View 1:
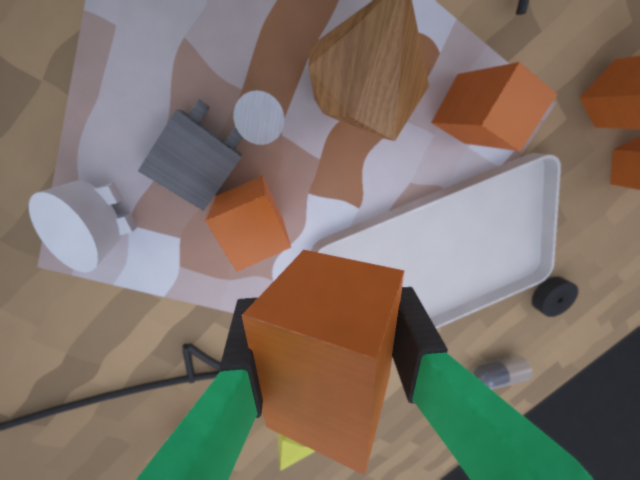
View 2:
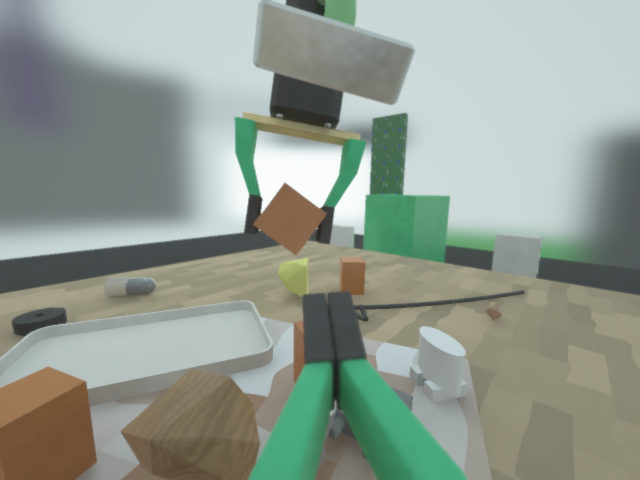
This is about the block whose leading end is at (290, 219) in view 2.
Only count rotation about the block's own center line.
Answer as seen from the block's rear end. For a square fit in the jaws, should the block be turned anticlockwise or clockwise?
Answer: Clockwise
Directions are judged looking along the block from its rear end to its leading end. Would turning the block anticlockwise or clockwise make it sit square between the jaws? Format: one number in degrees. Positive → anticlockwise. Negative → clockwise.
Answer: -28
